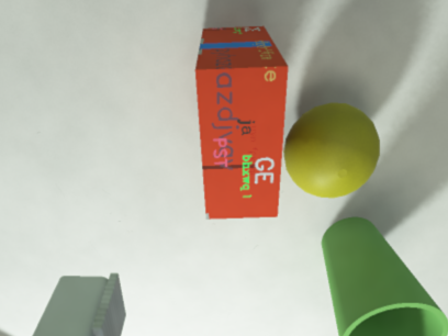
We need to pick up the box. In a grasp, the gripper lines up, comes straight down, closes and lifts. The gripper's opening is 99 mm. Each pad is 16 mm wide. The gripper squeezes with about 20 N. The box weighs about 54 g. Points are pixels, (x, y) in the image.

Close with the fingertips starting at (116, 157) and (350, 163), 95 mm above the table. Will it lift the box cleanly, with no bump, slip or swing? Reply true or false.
false
